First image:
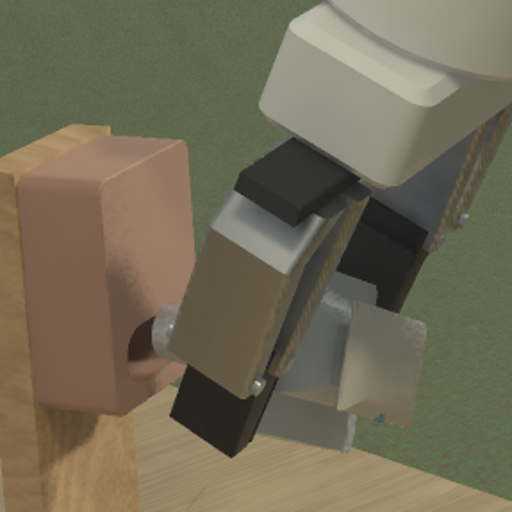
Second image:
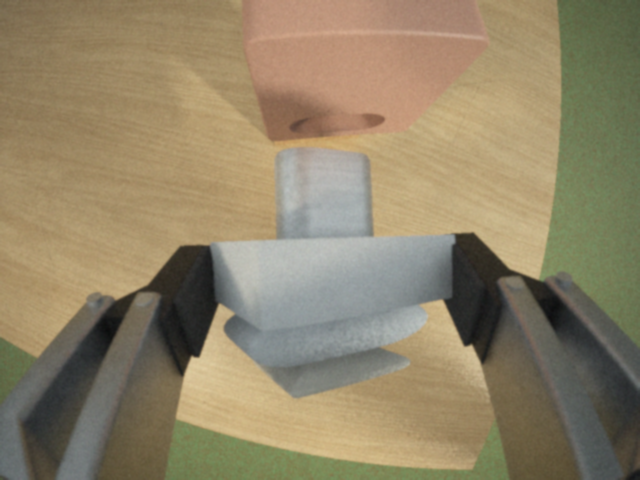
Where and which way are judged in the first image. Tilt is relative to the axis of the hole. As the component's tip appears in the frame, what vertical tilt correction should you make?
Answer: Tip tilted down

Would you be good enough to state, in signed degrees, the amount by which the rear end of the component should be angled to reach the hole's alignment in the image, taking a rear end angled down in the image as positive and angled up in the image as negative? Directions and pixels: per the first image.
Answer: -2°

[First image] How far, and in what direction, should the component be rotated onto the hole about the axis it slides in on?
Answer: 26 degrees counterclockwise

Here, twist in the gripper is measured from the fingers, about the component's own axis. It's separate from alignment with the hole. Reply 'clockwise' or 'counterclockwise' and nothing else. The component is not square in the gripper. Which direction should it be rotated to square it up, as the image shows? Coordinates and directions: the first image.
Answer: counterclockwise

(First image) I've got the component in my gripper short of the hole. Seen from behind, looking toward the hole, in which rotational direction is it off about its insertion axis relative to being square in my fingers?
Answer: Clockwise

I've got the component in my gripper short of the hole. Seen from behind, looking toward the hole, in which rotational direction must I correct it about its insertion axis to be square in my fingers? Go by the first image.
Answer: Counter-clockwise

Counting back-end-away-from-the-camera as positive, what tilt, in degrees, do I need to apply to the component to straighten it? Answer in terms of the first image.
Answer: 4 degrees

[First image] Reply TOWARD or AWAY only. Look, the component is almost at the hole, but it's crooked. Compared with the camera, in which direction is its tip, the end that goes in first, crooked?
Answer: AWAY

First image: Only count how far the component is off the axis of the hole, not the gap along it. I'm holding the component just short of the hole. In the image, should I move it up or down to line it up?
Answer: down

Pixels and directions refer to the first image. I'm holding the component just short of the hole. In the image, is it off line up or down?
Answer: up

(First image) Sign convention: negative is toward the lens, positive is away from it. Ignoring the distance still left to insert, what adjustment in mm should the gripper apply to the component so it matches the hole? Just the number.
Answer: 8.1

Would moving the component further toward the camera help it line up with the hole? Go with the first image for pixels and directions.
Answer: No
